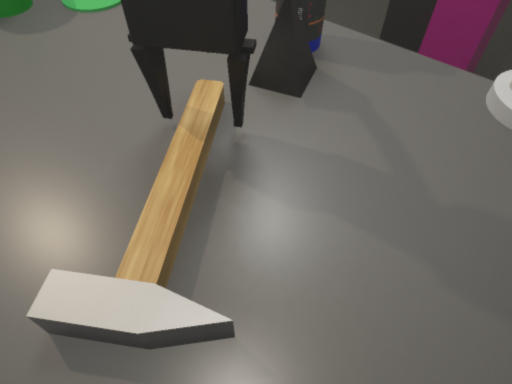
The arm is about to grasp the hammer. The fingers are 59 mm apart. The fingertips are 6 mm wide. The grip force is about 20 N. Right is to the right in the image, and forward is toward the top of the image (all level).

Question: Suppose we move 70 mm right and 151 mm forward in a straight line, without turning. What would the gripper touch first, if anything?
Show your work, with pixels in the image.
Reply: Path of the gripper's tip: (203, 121) to (273, 35)
Height above the table: 8 mm to 8 mm
After 70 mm, a finger hits the pyramid at (273, 81).
Answer: The pyramid
